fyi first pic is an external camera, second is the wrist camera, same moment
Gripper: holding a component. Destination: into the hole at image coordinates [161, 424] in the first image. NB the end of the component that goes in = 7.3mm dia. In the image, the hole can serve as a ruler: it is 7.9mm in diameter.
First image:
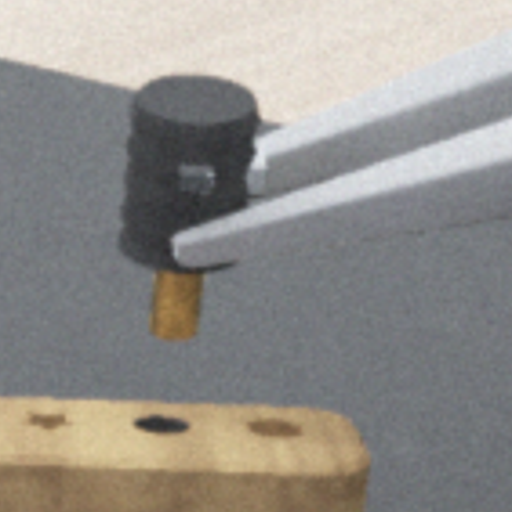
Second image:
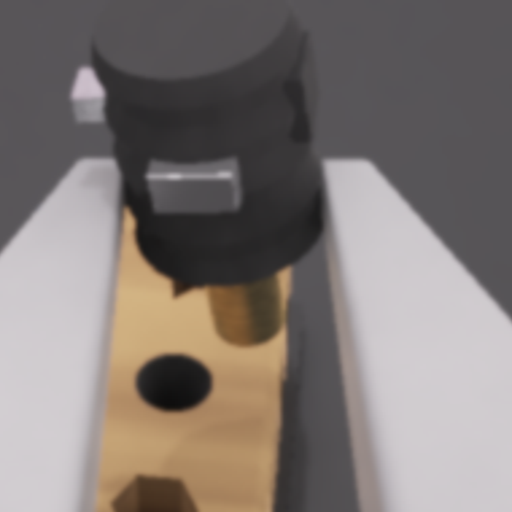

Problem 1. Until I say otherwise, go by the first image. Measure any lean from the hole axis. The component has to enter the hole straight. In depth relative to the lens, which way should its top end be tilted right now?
Away from the lens
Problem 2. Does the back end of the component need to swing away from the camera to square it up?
Yes
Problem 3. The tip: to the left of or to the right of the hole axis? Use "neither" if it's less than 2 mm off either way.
neither
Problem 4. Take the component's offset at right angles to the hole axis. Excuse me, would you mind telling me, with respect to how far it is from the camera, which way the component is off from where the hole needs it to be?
Too far from the camera
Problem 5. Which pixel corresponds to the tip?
[173, 330]
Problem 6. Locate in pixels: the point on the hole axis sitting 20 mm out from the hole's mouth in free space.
[174, 293]
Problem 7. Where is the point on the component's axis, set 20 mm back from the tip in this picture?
[185, 206]
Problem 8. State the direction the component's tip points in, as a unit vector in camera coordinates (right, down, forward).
[0.02, 0.83, 0.56]
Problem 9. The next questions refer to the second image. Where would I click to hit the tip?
[249, 322]
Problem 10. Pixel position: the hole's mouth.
[173, 382]
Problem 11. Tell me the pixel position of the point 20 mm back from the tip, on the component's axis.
[219, 169]
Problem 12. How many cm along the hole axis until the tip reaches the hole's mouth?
1.18 cm
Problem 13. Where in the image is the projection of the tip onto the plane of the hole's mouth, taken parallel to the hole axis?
[247, 399]
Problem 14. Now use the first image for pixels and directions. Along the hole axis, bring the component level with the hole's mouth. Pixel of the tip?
[166, 407]
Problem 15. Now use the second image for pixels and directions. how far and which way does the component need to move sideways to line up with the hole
7.7 mm left
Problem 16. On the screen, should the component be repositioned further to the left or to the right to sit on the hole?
It should be repositioned further to the left.
